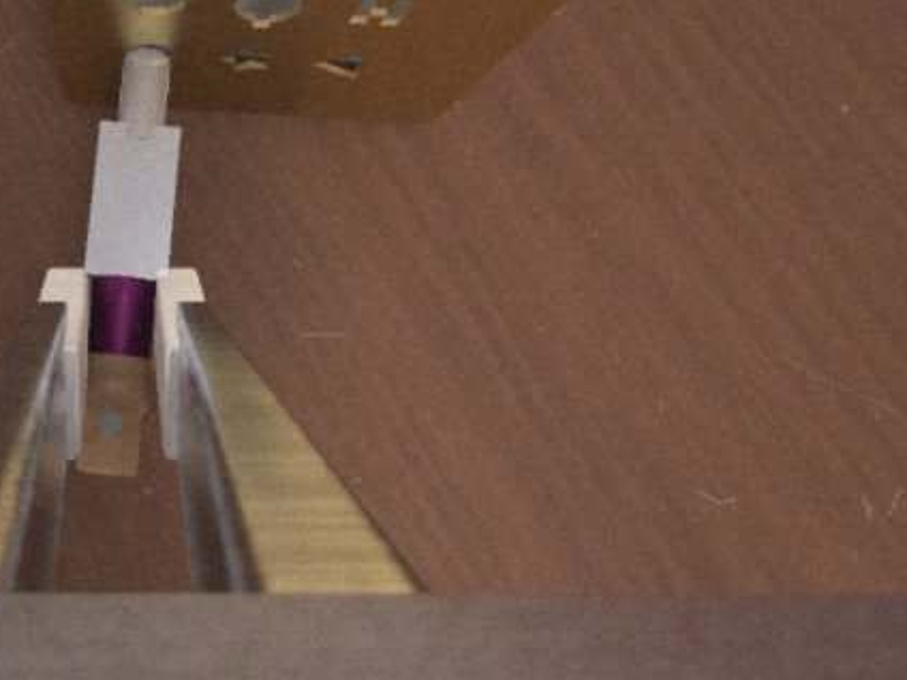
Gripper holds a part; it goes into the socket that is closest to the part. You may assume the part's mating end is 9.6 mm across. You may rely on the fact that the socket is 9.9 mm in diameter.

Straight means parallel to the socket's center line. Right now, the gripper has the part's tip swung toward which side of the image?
Right
